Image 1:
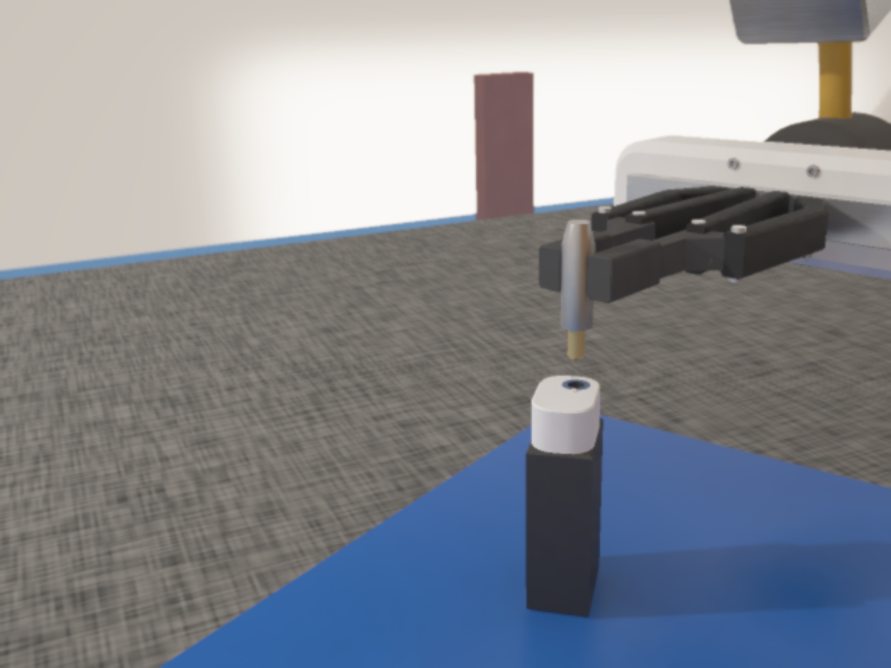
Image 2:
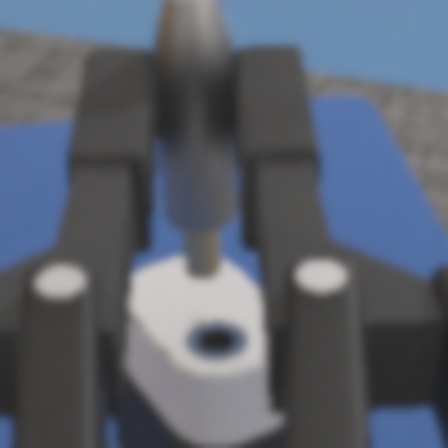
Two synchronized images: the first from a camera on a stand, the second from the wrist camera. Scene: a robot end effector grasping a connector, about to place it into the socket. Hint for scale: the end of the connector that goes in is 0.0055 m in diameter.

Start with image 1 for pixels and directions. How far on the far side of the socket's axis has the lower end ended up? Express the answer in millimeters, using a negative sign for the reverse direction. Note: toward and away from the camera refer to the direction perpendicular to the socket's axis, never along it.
-3

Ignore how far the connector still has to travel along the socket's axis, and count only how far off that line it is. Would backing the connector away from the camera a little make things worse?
No

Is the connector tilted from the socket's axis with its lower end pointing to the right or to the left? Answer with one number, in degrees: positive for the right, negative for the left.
0
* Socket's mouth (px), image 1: (576, 384)
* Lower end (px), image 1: (575, 357)
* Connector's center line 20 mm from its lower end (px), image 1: (577, 299)
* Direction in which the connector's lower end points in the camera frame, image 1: [0.03, 0.94, 0.33]
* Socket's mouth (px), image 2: (216, 340)
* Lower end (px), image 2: (202, 273)
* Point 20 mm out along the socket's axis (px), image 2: (213, 232)
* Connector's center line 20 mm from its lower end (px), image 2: (197, 158)
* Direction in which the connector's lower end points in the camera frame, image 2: [0.03, 0.88, 0.46]
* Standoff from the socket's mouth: 11 mm
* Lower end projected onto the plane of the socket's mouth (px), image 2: (204, 329)
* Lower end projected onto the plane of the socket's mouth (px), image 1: (575, 388)

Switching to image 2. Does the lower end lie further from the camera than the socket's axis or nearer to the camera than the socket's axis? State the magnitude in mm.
3 mm further
